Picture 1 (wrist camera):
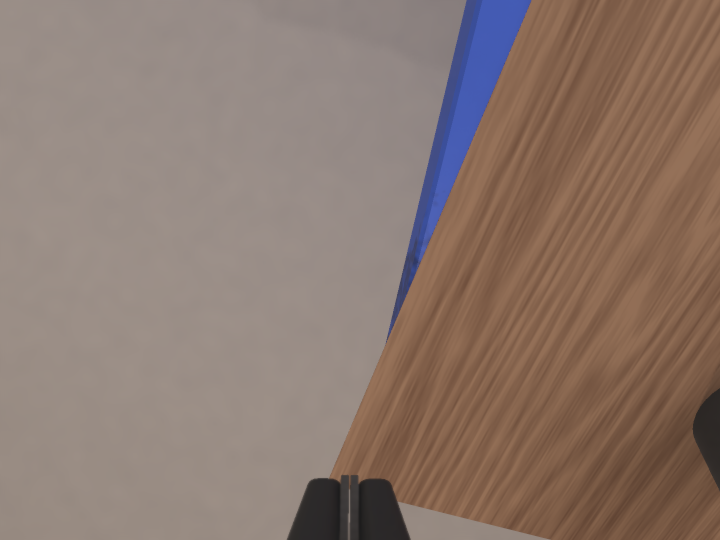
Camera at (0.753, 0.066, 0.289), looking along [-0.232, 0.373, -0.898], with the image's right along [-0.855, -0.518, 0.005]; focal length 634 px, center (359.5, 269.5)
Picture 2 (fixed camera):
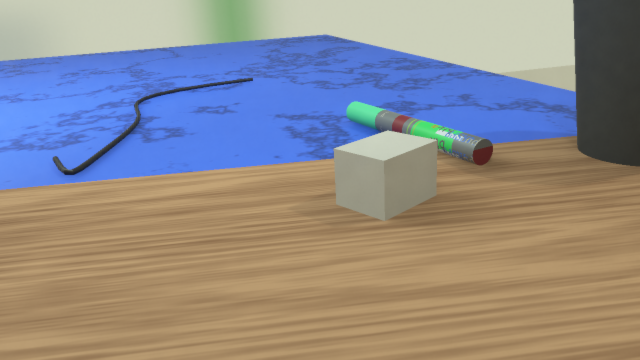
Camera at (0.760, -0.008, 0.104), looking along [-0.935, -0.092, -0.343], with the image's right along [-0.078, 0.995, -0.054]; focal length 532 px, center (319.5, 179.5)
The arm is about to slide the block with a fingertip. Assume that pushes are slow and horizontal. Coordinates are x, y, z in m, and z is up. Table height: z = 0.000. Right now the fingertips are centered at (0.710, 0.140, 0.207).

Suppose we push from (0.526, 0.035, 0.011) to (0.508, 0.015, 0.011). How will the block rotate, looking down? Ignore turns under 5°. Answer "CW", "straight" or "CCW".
CCW
